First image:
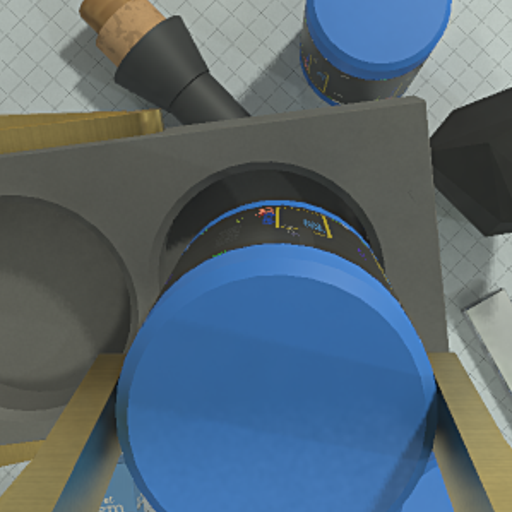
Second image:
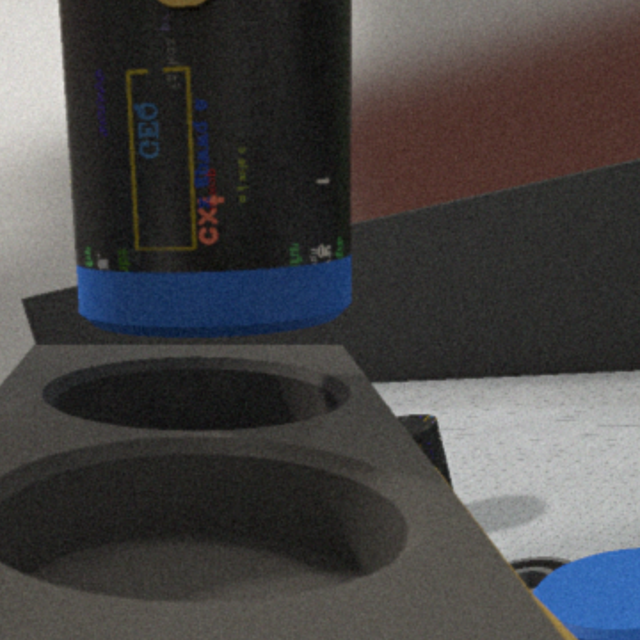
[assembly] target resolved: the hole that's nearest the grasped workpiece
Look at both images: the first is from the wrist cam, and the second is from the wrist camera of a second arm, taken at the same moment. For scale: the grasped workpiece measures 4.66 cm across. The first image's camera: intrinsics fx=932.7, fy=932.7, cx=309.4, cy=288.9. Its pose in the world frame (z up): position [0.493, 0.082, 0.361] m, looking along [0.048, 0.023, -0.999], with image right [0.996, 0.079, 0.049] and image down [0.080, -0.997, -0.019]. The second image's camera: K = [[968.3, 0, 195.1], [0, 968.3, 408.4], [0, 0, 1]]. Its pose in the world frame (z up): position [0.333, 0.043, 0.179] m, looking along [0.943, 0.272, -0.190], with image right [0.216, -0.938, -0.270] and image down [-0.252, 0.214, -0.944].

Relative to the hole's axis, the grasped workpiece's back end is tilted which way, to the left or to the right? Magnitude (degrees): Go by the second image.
Left, 2°
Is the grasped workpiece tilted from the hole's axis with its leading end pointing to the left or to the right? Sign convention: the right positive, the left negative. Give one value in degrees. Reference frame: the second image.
2
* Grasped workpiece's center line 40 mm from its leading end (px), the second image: [206, 72]
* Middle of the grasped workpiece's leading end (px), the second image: [214, 315]
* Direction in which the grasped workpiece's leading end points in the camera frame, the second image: [0.04, 0.97, 0.25]
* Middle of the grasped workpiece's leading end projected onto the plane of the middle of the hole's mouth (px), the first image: [279, 292]
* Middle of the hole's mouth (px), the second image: [196, 388]
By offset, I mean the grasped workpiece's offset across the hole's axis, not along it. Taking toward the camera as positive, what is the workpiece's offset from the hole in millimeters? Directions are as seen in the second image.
-2.3 mm
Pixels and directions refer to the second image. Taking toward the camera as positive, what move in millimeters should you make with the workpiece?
2.3 mm
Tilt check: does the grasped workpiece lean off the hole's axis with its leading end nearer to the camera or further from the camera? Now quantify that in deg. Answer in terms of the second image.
Nearer, 1°
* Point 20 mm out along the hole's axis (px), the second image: [196, 273]
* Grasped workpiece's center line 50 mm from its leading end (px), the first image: [277, 381]
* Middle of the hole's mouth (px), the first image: [267, 280]
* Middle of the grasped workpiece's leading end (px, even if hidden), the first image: [278, 307]
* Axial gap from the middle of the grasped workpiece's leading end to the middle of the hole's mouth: 12.4 mm
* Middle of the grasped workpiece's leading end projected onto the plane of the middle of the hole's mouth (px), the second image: [214, 385]
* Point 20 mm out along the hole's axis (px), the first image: [265, 304]
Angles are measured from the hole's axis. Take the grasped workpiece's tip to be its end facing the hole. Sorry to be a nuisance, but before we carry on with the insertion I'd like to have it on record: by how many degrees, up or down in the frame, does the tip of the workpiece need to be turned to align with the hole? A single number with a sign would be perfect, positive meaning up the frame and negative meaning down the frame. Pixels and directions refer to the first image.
+2°
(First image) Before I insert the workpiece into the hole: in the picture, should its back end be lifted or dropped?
Dropped
